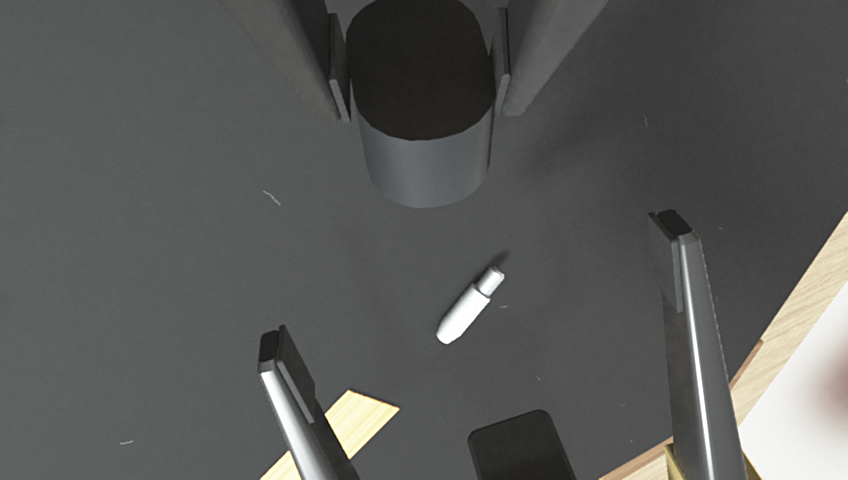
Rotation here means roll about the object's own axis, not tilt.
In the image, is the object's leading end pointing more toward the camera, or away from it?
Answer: Away
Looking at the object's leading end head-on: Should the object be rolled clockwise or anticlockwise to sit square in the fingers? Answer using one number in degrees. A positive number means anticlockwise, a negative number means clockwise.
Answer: 8
